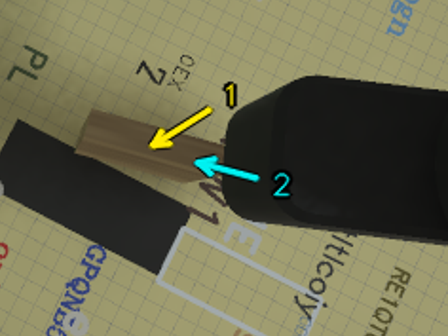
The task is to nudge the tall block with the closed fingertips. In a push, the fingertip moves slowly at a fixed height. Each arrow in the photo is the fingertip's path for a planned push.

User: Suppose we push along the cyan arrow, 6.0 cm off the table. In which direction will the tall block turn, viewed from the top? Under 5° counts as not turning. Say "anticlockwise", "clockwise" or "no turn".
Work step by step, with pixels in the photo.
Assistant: The push goes from (256, 178) to (198, 162).
In the photo, it goes mostly left.
The center of mass is at (143, 150). Projected to the push's height, it's at (149, 146).
The push's line passes through the center of mass.
Pushing left, through the center of mass, slides it with almost no turn.
Answer: no turn
